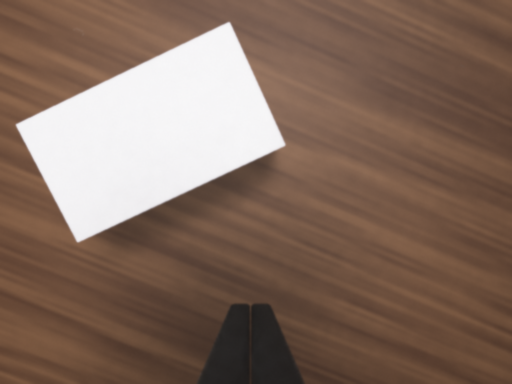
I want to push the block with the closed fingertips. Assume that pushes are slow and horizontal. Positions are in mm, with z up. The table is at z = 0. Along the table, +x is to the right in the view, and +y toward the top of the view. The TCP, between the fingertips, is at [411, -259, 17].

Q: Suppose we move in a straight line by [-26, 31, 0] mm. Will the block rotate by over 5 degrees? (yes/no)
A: yes
